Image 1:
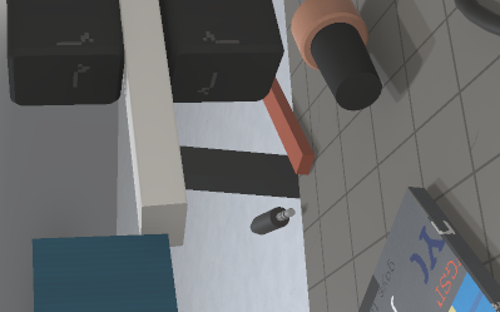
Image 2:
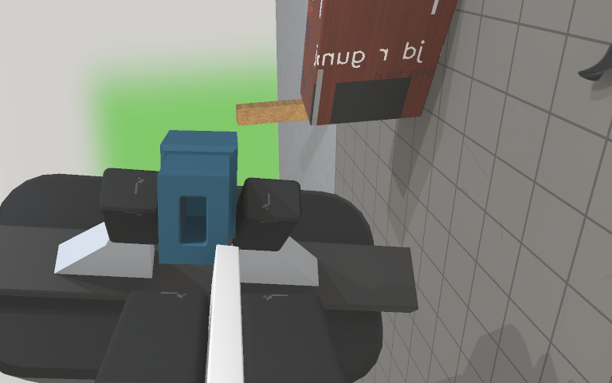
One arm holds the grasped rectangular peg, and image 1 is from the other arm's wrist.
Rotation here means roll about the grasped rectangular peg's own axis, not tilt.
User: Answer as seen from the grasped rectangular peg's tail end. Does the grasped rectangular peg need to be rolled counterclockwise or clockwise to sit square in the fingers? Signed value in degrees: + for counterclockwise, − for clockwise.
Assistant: 5
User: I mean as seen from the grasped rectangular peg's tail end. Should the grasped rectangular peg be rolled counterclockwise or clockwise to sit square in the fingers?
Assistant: counterclockwise
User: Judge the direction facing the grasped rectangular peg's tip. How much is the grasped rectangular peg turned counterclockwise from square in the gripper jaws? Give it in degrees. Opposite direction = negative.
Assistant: 5
